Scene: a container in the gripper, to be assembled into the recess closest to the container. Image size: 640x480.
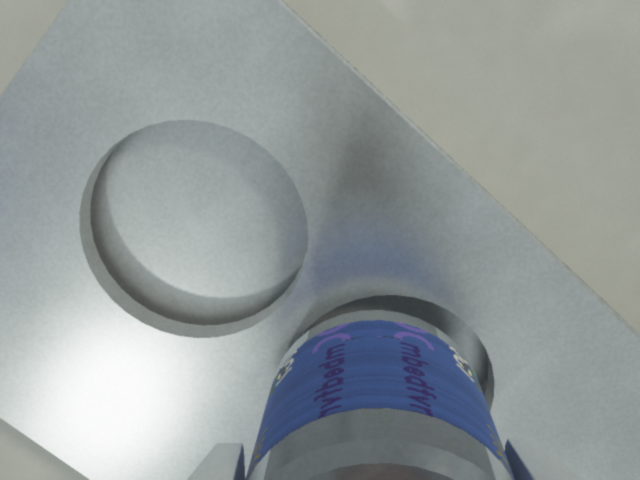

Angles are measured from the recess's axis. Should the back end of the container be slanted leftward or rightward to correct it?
It should be slanted rightward.
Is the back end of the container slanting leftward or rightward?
It slants leftward.
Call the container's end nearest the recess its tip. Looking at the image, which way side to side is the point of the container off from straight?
Right
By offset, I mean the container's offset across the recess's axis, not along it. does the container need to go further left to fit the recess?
no
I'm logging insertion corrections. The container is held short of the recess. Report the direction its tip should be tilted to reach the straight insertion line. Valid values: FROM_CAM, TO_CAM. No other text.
TO_CAM
